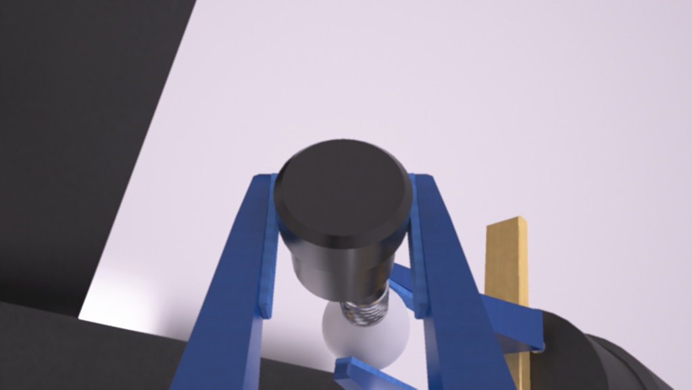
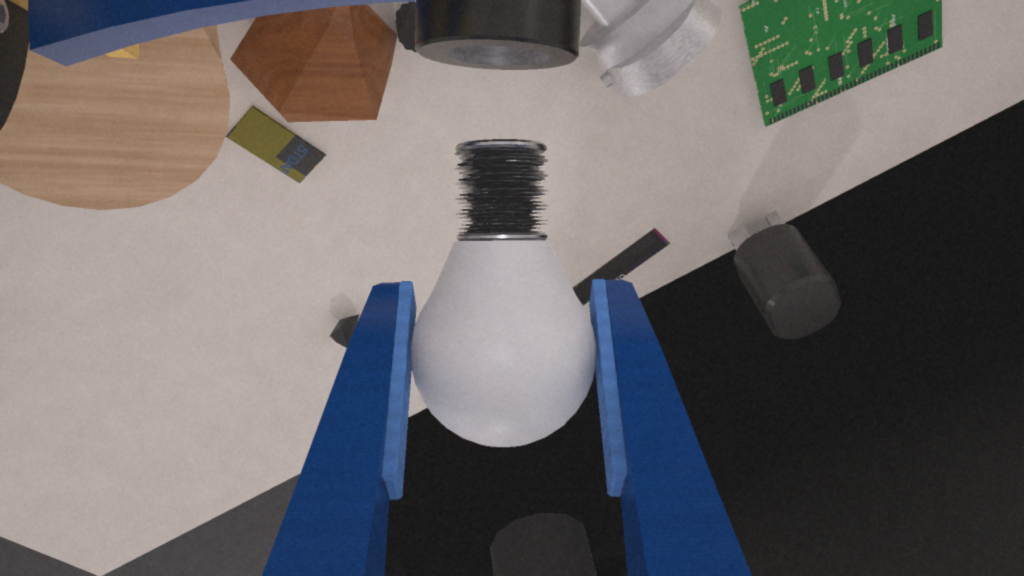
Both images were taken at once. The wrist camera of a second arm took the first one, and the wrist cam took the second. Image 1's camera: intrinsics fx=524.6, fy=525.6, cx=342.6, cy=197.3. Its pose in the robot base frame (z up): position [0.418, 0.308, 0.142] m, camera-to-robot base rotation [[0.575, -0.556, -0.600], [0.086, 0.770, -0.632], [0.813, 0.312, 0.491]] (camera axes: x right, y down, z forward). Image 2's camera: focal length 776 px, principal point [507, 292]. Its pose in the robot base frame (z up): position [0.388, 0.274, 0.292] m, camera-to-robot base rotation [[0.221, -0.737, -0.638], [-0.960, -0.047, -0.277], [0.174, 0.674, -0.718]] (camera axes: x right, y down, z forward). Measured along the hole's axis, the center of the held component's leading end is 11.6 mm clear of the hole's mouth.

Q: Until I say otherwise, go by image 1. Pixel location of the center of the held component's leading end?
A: [362, 282]
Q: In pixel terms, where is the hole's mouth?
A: [343, 256]
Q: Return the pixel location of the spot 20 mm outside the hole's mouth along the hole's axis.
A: [343, 299]
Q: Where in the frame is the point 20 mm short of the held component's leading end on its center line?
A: [365, 316]
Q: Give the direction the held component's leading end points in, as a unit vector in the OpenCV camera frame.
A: [-0.06, -0.57, -0.82]
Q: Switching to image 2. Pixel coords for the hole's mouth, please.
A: [496, 56]
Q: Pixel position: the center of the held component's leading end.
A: [501, 144]
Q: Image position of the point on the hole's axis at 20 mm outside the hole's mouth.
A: [491, 211]
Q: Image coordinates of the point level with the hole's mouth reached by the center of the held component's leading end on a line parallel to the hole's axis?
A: [504, 50]
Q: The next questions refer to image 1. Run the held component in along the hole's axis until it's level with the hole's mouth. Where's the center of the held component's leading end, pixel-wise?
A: [364, 255]
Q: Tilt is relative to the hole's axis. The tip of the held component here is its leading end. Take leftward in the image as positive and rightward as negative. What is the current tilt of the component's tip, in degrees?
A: 3°
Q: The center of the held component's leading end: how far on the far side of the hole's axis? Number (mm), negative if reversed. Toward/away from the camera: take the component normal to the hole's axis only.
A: 0.4
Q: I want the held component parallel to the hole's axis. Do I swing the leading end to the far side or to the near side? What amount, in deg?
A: Far side, 2°
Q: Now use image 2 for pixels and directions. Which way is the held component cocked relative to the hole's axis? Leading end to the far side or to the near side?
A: Far side
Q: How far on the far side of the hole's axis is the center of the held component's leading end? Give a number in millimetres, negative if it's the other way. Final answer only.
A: -4.3
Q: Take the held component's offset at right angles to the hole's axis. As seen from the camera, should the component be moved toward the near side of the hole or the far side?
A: far
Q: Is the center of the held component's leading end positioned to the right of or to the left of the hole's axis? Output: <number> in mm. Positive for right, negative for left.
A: 1.0
